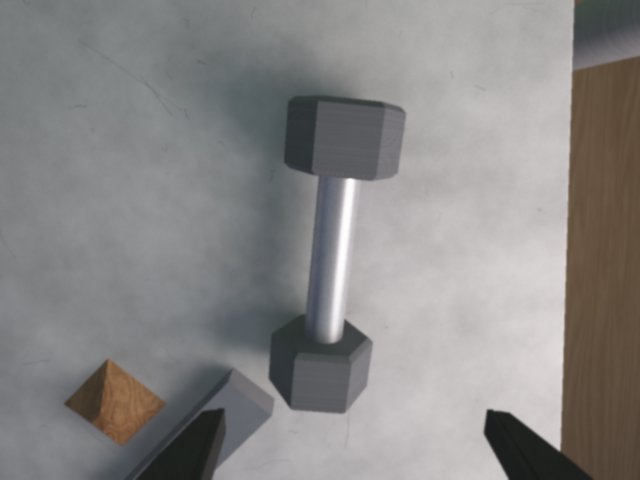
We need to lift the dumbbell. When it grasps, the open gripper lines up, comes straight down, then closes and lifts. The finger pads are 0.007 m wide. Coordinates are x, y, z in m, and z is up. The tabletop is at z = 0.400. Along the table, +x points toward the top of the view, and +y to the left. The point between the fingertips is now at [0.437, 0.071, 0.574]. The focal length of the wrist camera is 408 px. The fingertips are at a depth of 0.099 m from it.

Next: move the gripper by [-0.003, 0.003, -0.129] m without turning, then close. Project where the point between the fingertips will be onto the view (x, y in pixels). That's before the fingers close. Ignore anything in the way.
[329, 262]

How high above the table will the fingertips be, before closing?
0.045 m

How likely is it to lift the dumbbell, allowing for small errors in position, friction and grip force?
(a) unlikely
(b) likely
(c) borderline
a
